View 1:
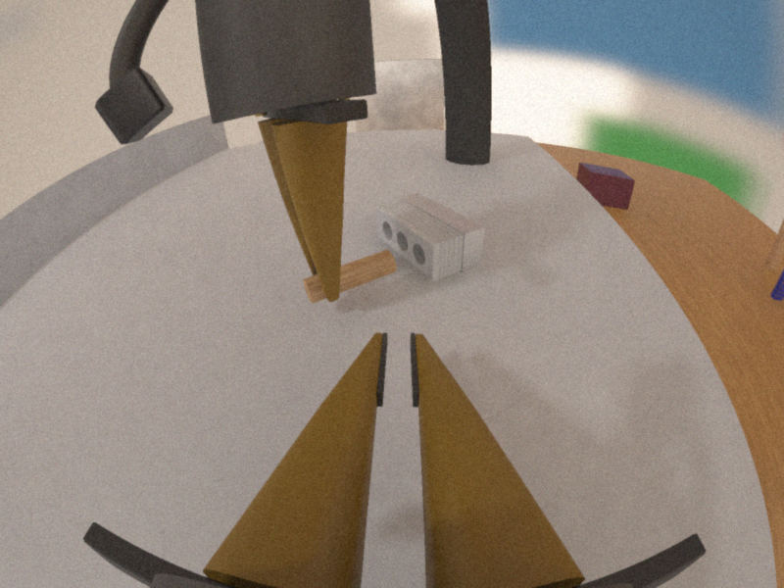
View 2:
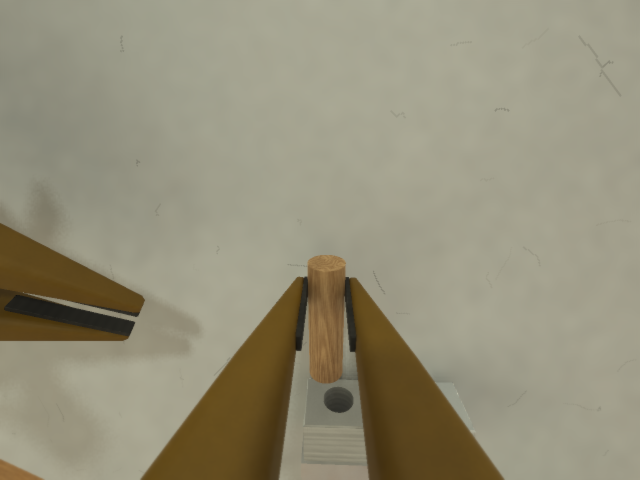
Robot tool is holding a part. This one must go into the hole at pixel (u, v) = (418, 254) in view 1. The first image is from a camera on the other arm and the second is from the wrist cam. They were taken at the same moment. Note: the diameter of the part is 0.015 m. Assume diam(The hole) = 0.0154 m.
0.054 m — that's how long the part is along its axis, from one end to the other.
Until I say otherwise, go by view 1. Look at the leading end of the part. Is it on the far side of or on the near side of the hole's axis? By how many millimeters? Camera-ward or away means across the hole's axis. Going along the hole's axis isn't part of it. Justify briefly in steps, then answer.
View 1: tip at (390, 261), hole at (418, 254)
View 2: tip at (325, 370), hole at (338, 399)
Let g be the gap along the axis, d the offset away from view 1's camera, and s the offset downward in view 1
s ≈ -2.0 mm
In view 1 it looks 18.2 mm out along the axis: 0.88 g + 0.47 d = 18.2
In view 2 it looks -6.2 mm across the axis (right is positive): 0.78 d - 0.62 s = -6.2
Solving: g = 25.8 mm, d = -9.5 mm
Answer: 9.5 mm to the near side
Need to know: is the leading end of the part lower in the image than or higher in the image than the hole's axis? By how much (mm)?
2.0 mm higher
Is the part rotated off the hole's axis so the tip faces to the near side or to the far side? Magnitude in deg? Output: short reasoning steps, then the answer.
If it were straight, the part would be seen about 67° from end-on
It's seen about 67° from end-on
Its rear end leans 67 - 67 = 0°
Answer: 0 degrees
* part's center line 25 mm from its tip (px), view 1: (353, 274)
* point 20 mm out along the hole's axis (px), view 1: (393, 263)
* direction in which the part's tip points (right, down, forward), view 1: [0.86, -0.35, 0.37]
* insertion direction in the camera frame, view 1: [0.87, -0.34, 0.36]
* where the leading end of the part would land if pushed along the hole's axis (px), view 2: (325, 411)
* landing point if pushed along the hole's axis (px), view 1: (424, 249)
